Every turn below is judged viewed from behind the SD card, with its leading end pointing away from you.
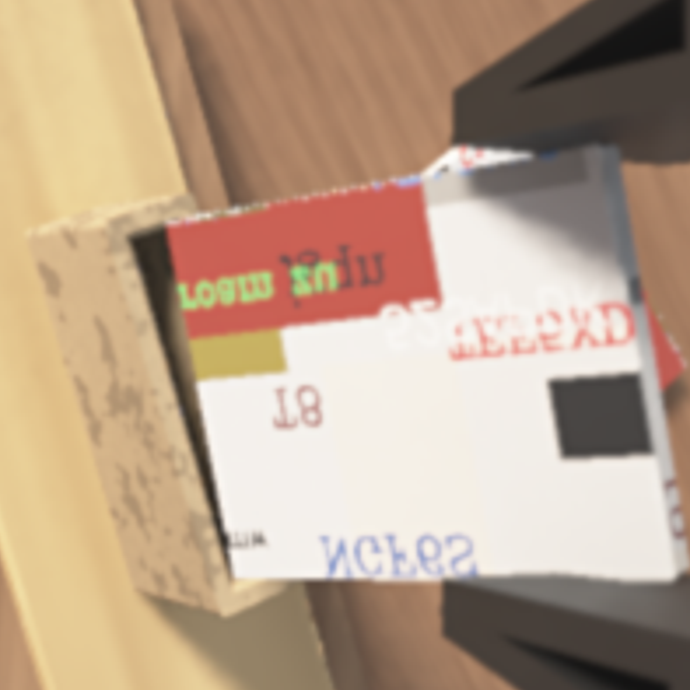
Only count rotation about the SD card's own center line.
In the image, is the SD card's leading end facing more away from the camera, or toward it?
away
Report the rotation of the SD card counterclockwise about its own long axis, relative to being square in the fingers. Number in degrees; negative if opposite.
12
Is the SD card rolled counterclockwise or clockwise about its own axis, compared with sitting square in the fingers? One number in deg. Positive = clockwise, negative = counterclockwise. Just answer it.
-12
